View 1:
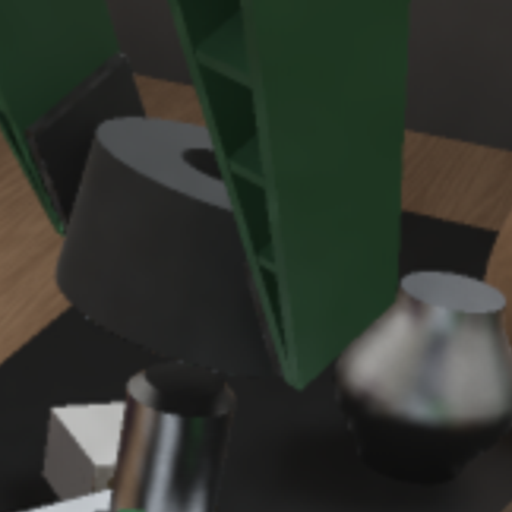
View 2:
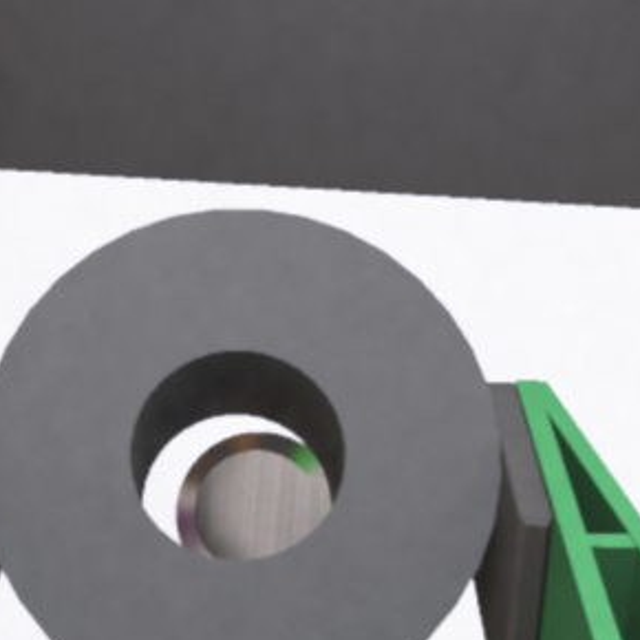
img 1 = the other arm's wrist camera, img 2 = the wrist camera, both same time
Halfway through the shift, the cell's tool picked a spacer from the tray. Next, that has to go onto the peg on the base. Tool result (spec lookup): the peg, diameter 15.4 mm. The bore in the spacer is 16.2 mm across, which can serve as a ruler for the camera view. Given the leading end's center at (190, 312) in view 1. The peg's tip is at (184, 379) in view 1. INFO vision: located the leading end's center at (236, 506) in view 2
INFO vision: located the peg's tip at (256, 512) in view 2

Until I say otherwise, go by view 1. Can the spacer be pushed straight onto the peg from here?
No. Tilt the spacer's back end 8.9° left and 2.9° towards the camera, pivoting on its leading end. Move the spacer 0.8 mm right and 0.7 mm towards the camera. Then push it straight on.
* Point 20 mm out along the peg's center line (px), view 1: (207, 245)
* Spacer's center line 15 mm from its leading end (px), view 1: (226, 210)
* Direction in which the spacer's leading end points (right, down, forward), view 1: [-0.24, 0.84, 0.49]
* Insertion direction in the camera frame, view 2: [0.13, 0.12, 0.99]
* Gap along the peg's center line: 9.9 mm
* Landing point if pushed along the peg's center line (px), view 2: (245, 512)
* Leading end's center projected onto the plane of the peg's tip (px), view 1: (179, 377)
